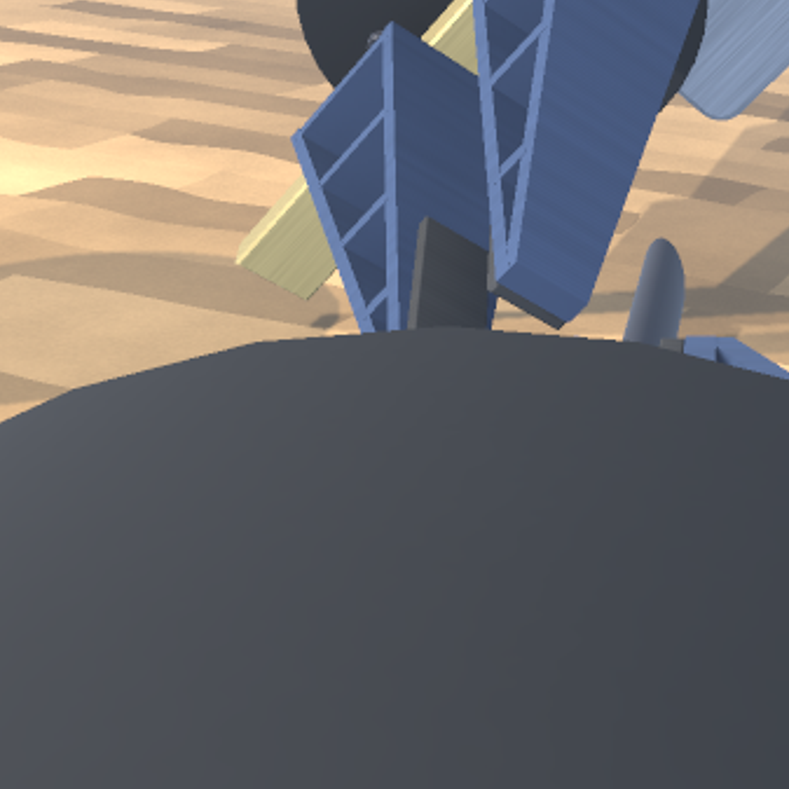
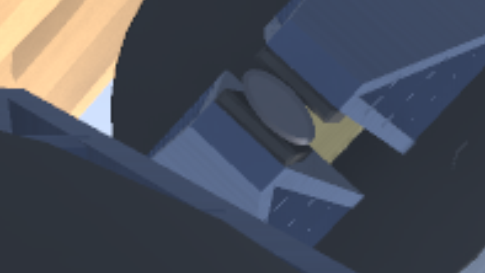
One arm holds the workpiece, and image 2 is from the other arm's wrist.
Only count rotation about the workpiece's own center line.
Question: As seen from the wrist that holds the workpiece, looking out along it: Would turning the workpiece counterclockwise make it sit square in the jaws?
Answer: no
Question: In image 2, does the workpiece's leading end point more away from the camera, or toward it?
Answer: toward
